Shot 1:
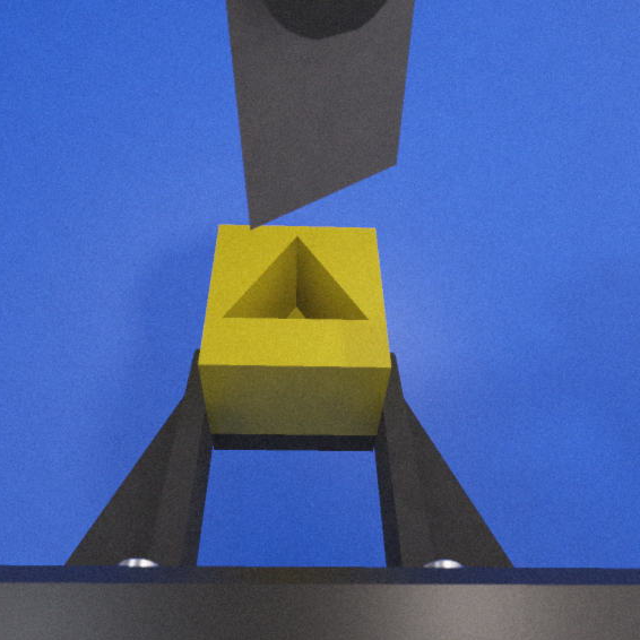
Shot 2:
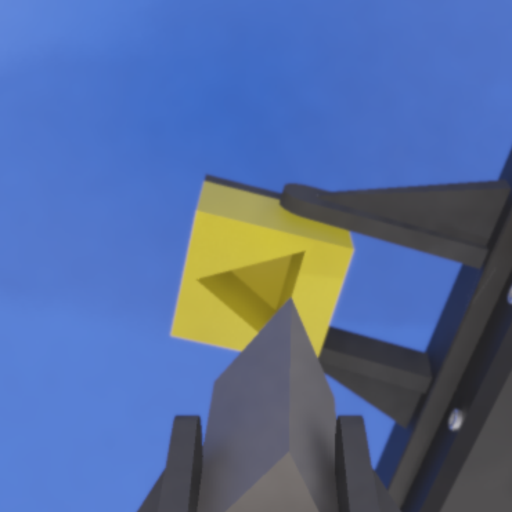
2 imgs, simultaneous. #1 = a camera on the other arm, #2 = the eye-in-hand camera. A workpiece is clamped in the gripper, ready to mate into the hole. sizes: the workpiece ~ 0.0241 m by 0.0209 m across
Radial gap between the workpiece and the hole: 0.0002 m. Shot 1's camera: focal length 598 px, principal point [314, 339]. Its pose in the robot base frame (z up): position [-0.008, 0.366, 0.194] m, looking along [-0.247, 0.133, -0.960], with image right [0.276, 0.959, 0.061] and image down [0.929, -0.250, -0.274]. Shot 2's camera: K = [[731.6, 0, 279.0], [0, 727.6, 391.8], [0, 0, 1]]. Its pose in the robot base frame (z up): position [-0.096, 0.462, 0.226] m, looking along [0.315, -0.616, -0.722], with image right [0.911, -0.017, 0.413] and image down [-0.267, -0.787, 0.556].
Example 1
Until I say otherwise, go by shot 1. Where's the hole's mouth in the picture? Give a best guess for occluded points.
[296, 288]
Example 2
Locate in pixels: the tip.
[297, 171]
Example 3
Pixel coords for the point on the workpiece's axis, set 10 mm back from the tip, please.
[294, 101]
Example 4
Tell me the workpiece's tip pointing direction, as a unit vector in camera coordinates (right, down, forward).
[0.01, 0.66, 0.75]
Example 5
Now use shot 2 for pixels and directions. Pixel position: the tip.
[279, 360]
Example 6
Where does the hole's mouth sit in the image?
[259, 294]
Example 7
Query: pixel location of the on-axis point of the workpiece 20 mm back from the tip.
[277, 422]
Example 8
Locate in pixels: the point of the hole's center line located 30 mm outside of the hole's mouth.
[257, 362]
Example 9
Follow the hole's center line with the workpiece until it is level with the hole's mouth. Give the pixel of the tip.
[278, 299]
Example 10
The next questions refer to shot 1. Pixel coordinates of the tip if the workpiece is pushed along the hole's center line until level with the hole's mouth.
[295, 307]
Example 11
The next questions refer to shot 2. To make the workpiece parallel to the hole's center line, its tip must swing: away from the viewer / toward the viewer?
away
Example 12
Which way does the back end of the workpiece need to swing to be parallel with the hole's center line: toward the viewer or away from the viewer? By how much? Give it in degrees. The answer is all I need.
2° toward
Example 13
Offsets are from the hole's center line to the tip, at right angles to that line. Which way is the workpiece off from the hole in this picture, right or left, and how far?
Right, 4.3 mm
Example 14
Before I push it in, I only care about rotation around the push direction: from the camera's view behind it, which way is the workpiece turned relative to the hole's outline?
Counterclockwise
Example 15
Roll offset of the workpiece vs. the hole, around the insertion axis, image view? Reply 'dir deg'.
ccw 36
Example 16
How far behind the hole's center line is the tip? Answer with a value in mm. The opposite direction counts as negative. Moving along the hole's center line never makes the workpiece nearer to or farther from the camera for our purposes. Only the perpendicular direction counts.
+1.3
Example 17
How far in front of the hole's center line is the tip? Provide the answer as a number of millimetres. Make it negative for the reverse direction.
-1.3
